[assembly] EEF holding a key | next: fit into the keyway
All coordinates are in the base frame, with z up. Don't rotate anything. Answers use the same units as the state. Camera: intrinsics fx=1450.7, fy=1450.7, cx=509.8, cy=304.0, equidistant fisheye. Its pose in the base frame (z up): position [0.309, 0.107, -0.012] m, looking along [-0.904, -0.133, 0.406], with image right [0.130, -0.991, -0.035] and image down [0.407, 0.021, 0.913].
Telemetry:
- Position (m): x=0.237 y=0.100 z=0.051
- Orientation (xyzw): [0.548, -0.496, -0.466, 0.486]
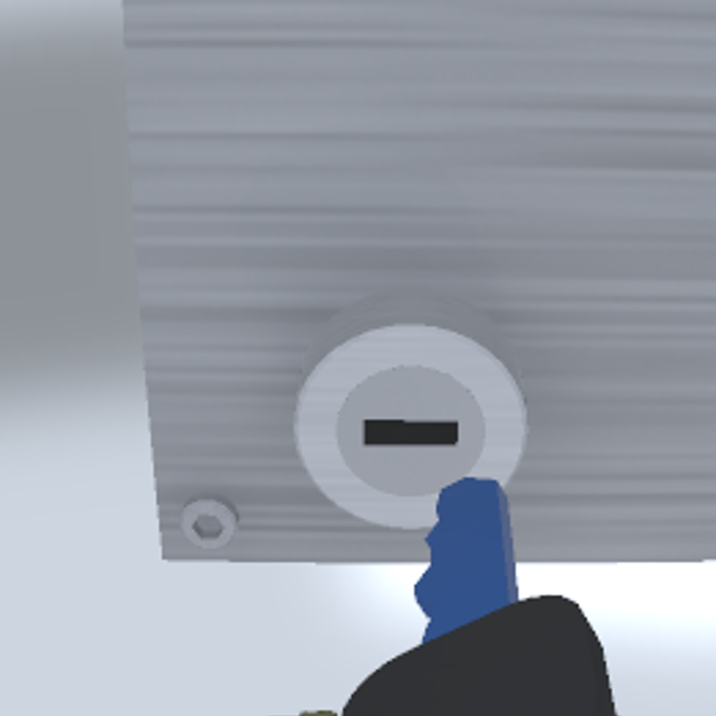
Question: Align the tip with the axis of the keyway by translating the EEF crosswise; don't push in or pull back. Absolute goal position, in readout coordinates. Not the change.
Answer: x=0.237 y=0.104 z=0.053
